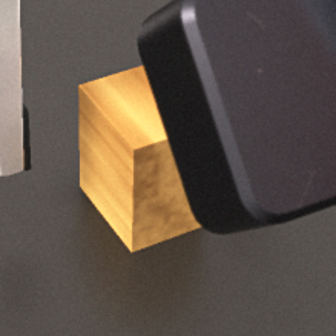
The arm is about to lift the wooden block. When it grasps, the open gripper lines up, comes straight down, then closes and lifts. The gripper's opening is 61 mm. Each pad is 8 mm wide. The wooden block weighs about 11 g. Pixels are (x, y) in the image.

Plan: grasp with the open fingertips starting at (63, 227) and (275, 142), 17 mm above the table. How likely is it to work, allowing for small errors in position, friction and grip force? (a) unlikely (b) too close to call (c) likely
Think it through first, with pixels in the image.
Way in: clear.
The fingers overlap it by 16 mm from their tips.
Width at the pads: 19 mm
Once gripped, the pads press on it head-on.
Weight: about 11 g
Center of mass: (141, 156), 13 mm horizontally from the middle of where it's gripped
The pads can hold that.
Answer: c
